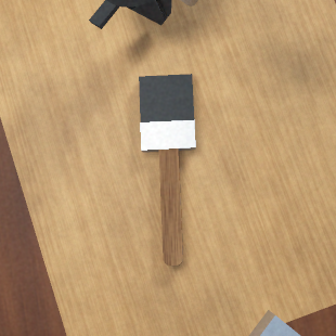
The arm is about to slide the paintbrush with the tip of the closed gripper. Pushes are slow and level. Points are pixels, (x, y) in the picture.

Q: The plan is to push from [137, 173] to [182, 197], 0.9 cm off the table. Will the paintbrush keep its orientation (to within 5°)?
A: No.
